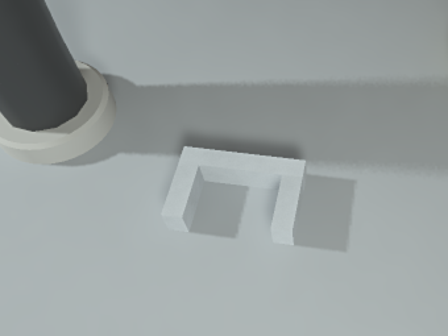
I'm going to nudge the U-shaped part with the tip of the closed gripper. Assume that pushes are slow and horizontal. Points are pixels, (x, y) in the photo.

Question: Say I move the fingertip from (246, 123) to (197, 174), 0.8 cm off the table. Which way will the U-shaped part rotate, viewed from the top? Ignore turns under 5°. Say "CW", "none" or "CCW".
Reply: CCW
